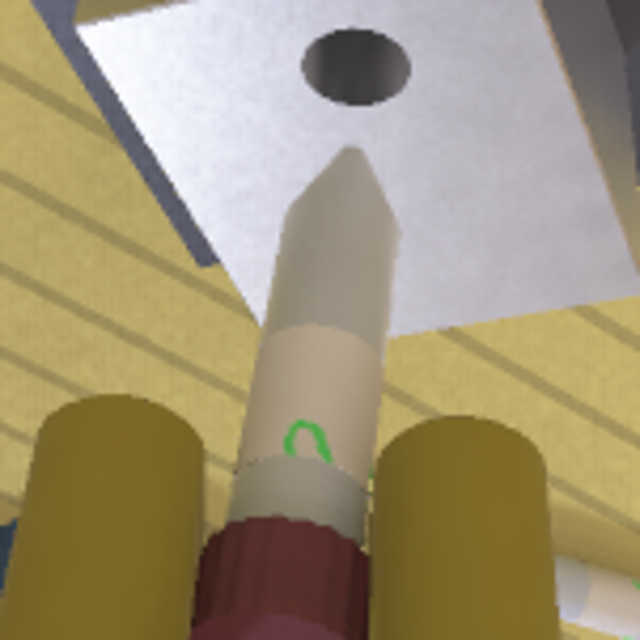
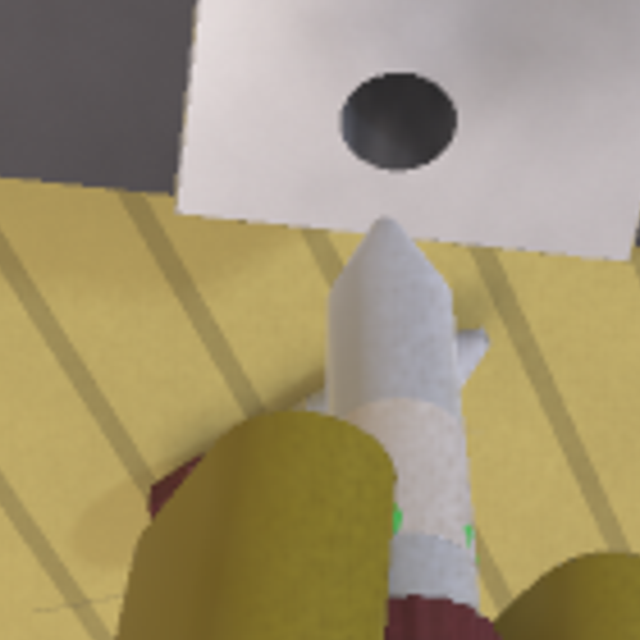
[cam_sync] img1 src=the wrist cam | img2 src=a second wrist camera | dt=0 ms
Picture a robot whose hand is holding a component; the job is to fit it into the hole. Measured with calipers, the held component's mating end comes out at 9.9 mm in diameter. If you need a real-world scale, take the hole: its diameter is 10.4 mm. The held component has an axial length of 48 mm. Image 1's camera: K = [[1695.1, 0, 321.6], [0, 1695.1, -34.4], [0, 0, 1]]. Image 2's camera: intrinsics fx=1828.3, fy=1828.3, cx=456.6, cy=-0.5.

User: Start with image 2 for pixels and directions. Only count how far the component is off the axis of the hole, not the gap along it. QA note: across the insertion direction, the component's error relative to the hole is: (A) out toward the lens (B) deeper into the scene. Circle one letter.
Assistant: B
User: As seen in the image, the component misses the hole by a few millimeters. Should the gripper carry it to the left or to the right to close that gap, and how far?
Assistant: To the right, 1.3 mm
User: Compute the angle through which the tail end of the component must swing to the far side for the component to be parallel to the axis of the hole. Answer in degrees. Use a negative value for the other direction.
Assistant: -5
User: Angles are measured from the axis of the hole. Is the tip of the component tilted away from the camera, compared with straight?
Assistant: No
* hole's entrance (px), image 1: [355, 68]
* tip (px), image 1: [352, 155]
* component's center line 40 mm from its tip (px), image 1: [290, 556]
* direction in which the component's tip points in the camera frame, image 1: [0.12, -0.61, 0.78]
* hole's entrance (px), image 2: [398, 122]
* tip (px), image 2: [385, 228]
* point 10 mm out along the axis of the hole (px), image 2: [400, 188]
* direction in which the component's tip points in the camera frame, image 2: [-0.07, -0.57, 0.82]
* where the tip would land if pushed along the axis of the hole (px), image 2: [384, 139]
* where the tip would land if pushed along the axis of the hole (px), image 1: [359, 51]
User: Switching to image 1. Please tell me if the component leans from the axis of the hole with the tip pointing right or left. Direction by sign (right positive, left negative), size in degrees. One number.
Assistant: 4
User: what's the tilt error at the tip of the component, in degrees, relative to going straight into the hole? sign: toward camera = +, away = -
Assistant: -4°
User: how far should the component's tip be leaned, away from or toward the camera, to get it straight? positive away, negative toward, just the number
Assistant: -4°
